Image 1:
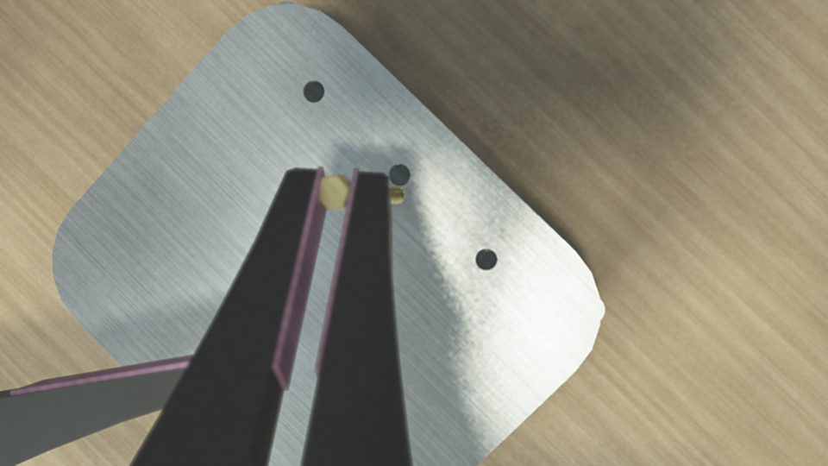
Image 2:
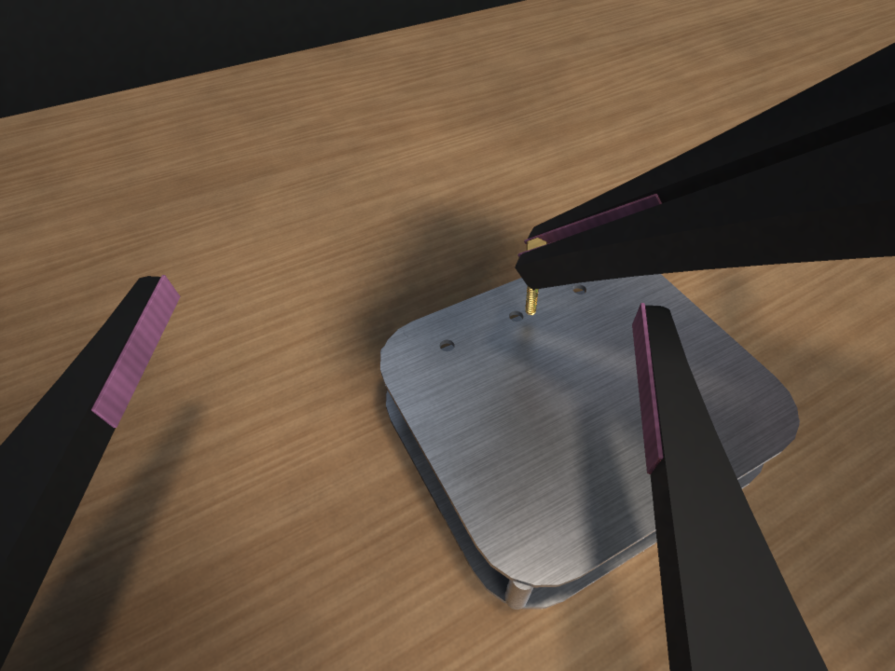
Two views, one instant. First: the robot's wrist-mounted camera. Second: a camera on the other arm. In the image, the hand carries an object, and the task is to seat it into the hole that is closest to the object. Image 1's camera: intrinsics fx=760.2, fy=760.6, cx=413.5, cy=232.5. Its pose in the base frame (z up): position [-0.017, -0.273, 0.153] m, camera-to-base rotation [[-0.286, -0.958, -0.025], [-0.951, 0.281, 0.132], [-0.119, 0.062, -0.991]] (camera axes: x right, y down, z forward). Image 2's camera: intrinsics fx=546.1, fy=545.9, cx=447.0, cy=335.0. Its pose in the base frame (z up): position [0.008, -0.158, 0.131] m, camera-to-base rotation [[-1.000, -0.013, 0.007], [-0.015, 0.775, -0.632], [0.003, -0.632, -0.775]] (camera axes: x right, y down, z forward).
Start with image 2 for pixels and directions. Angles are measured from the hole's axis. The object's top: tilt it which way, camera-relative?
Away from the camera.
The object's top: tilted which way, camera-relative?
Toward the camera.
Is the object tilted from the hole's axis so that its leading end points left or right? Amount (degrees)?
right, 3 degrees
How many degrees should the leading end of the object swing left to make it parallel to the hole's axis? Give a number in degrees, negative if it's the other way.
3
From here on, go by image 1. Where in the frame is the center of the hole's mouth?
x=399, y=175
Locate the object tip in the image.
x=397, y=195
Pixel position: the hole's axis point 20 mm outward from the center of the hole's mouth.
x=381, y=173
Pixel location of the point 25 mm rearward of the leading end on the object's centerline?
x=339, y=192
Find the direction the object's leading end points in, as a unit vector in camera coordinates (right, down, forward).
[0.31, -0.03, 0.95]
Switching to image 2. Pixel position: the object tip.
x=530, y=310
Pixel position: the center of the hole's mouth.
x=516, y=316
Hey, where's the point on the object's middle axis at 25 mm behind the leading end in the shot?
x=536, y=252
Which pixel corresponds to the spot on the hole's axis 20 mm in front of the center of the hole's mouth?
x=524, y=262
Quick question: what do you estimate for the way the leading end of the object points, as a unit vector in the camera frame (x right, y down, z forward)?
[0.08, 0.49, 0.87]
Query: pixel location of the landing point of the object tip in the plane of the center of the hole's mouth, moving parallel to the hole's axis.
x=529, y=319
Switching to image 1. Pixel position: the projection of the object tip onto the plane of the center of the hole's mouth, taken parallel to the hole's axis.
x=399, y=195
